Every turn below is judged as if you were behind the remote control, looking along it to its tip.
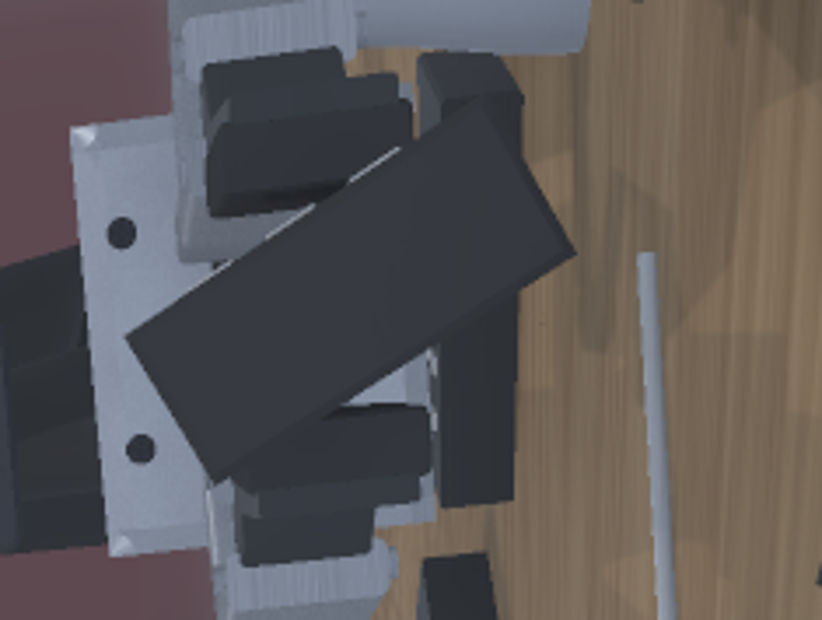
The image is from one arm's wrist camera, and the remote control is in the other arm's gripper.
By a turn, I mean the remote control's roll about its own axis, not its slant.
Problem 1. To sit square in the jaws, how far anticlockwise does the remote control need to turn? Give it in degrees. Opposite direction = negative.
27
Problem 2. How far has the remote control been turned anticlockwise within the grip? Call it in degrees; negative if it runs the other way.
-27
